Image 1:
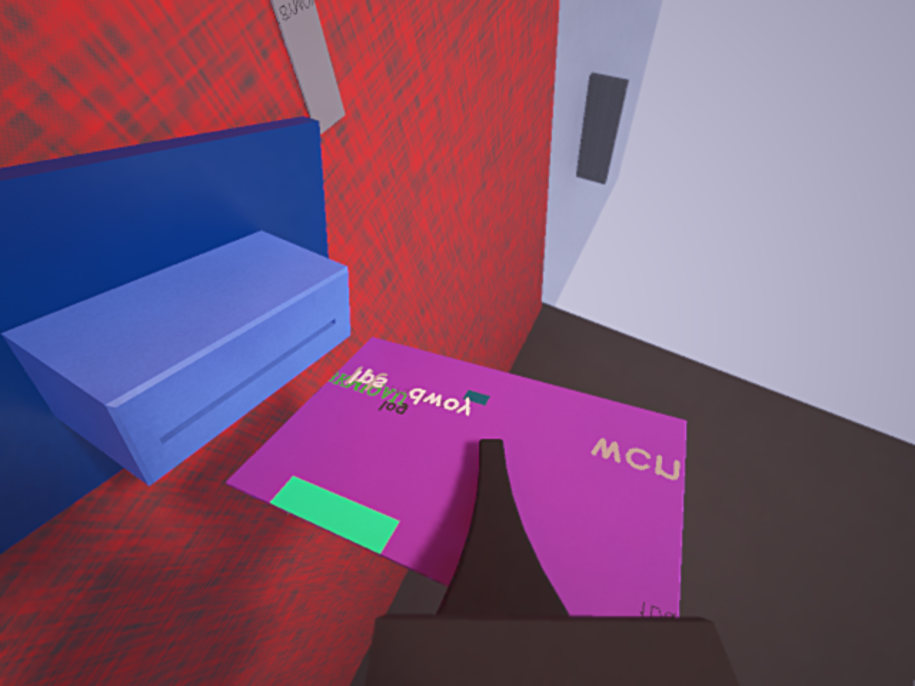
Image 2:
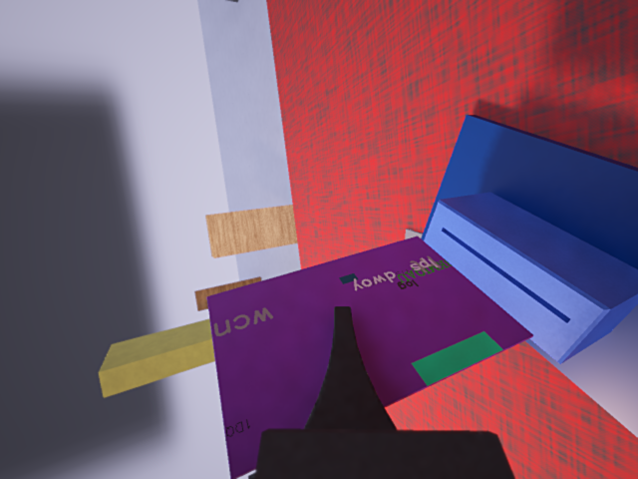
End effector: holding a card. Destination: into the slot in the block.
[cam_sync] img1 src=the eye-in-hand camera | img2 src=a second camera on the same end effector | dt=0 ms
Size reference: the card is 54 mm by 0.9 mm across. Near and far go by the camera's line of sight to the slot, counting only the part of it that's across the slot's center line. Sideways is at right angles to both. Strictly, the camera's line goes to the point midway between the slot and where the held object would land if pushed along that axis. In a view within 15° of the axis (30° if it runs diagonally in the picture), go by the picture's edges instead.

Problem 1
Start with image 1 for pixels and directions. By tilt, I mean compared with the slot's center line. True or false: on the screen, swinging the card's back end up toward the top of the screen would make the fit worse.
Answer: True
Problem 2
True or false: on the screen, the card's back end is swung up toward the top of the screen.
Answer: True
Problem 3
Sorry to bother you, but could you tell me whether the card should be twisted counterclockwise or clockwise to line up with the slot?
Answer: Clockwise
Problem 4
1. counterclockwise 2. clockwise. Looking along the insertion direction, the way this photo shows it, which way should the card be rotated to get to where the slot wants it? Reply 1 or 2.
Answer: 2
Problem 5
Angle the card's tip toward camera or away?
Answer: toward
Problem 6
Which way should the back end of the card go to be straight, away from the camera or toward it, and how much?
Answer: Away from the camera, 5 degrees.
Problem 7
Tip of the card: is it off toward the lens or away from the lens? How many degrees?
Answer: Away from the lens, 5°
